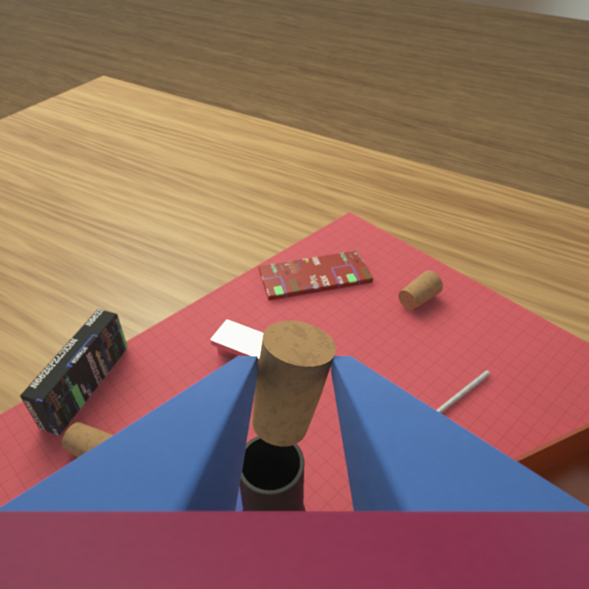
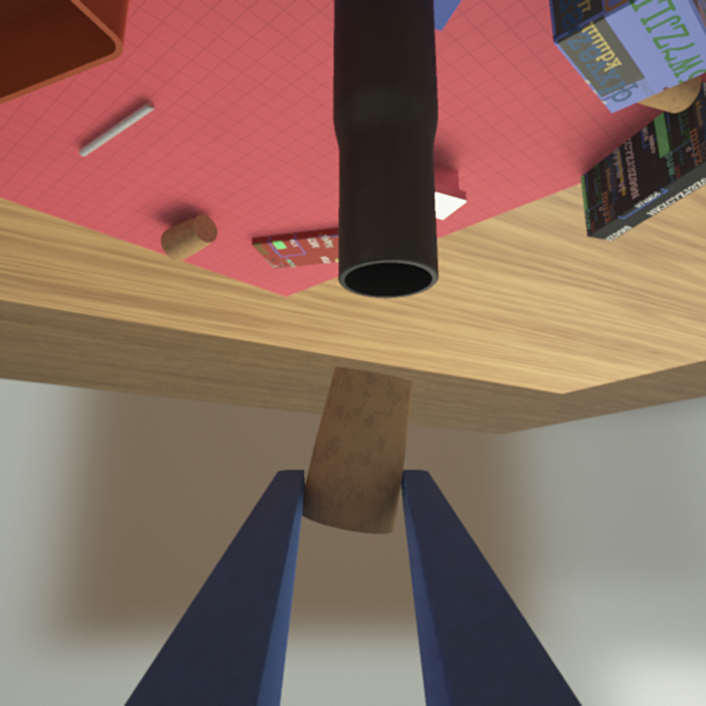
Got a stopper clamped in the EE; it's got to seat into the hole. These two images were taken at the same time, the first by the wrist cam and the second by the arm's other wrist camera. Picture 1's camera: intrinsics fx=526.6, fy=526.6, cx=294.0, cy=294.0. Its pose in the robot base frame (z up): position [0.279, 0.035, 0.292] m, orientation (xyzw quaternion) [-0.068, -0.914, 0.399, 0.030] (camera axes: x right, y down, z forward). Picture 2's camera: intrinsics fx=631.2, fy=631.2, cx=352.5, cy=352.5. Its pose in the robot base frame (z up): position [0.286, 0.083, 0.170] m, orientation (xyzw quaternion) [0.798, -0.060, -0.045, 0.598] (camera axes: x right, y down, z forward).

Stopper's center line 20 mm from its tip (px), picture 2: (359, 452)
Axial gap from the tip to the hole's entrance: 25 mm
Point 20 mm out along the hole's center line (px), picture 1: (268, 433)
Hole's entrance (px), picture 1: (270, 462)
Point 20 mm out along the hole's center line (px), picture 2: (389, 353)
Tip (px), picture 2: (373, 374)
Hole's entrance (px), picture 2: (388, 280)
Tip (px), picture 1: (279, 424)
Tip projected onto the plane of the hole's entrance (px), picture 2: (373, 281)
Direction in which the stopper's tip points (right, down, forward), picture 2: [0.19, -0.98, 0.07]
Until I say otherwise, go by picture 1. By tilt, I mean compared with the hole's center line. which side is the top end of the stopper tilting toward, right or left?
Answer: right
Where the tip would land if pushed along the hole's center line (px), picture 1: (280, 461)
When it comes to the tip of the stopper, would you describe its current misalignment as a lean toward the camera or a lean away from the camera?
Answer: Toward
